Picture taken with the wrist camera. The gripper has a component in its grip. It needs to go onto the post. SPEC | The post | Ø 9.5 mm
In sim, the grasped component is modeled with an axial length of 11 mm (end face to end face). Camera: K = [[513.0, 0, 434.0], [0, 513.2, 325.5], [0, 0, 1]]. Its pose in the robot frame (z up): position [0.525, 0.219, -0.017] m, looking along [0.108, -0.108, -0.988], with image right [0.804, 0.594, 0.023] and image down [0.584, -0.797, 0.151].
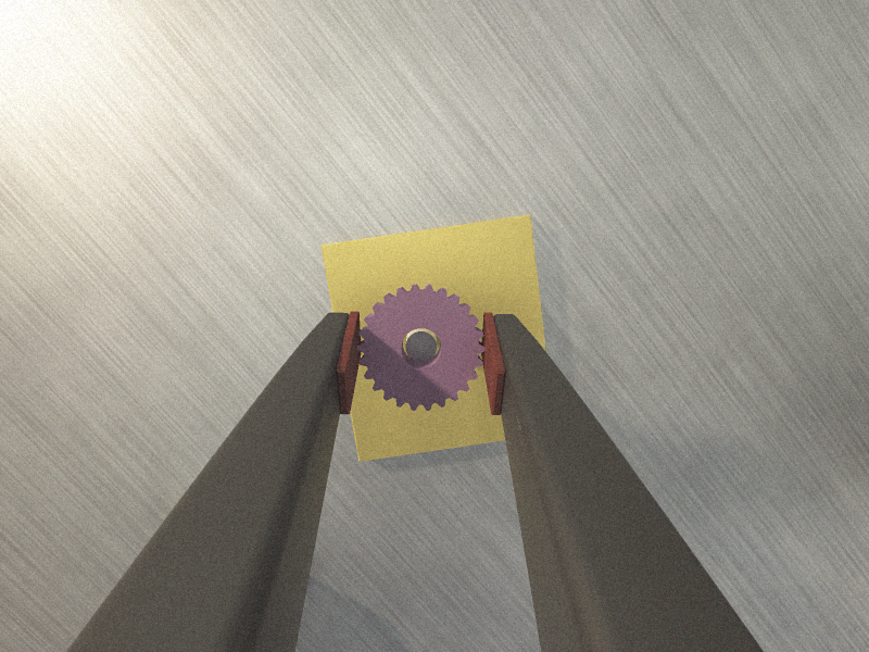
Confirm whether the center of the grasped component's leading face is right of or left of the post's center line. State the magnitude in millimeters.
Right, 0.1 mm

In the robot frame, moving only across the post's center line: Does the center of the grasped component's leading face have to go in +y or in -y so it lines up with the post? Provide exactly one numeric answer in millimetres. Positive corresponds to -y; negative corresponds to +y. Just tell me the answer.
1.9

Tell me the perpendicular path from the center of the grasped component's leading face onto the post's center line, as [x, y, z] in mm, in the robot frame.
[1.3, -1.9, 0.0]

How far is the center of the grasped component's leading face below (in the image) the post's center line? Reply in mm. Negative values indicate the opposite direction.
-2.3

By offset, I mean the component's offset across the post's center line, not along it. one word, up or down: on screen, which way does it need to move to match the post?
down

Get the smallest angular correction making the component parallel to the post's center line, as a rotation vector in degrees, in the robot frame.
[2, 2, 0]

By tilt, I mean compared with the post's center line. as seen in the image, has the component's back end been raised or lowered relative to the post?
it's been raised.

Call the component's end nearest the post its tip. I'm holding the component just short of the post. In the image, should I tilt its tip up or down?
Up

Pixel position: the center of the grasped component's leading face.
(421,342)

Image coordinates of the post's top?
(421,346)

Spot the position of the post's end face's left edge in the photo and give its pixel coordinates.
(405,346)

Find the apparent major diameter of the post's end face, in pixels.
31 px

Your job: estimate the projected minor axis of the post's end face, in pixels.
31 px

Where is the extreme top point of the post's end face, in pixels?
(421,331)

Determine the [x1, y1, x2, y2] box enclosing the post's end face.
[405, 331, 436, 362]

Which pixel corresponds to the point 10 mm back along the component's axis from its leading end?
(421,347)

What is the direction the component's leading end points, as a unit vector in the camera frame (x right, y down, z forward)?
[-0.02, -0.10, 0.99]

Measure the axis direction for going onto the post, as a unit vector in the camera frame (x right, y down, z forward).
[-0.02, -0.15, 0.99]

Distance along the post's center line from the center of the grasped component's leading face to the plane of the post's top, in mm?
Unclear when looking along the axis: about 3 to 19 mm. A side view would settle it.

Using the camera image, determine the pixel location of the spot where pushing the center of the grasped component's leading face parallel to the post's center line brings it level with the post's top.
(421,339)

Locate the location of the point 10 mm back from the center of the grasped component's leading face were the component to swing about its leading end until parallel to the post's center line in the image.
(421,349)
